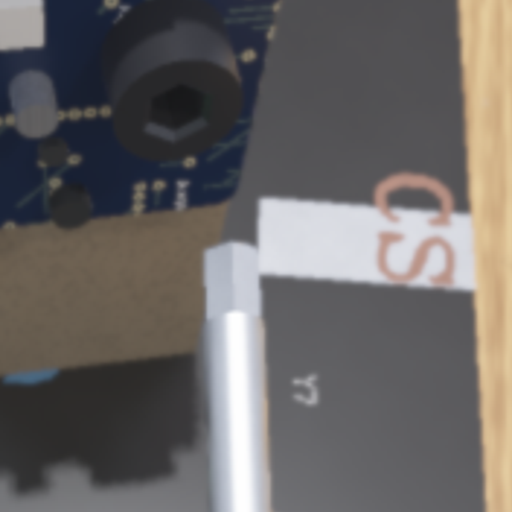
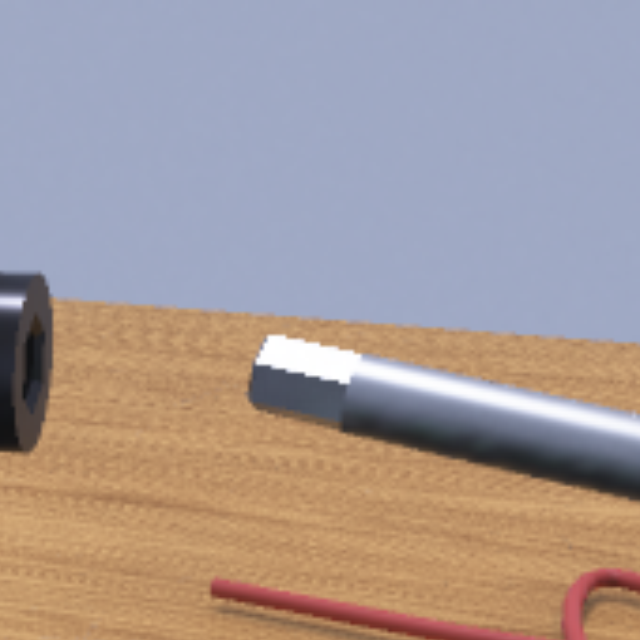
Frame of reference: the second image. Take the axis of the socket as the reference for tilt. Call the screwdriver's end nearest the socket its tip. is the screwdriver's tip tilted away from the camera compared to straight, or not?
yes
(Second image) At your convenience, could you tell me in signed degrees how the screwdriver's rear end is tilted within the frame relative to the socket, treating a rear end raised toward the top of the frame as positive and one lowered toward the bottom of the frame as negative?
-10°
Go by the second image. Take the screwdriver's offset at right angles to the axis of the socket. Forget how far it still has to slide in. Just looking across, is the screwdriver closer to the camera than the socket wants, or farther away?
farther away
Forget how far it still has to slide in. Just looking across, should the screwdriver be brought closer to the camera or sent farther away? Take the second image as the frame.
closer
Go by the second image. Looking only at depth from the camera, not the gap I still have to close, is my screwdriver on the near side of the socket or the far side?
It's on the far side.
